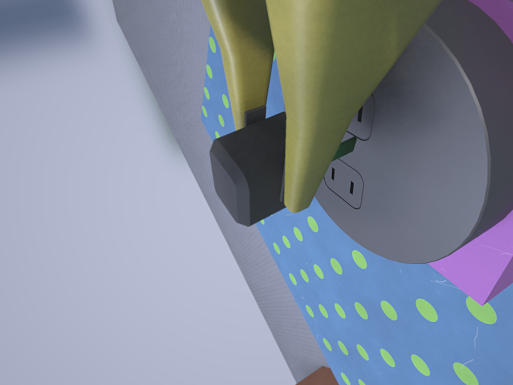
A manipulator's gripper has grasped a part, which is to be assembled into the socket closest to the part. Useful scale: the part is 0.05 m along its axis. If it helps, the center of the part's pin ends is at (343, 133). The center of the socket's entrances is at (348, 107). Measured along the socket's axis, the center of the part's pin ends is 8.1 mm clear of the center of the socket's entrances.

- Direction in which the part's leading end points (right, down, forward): [0.85, -0.41, 0.32]
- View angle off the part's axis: 54°
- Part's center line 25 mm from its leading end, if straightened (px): (287, 156)
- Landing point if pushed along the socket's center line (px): (359, 126)
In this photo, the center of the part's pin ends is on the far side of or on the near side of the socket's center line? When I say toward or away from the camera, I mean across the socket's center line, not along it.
Near side
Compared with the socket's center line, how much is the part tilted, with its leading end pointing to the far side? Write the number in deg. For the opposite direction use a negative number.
0
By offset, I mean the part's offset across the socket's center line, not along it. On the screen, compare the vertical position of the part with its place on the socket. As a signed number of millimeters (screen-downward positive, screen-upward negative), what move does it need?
-8.2 mm
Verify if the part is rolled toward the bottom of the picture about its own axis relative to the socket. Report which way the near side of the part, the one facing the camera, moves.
Yes
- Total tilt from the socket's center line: 2°
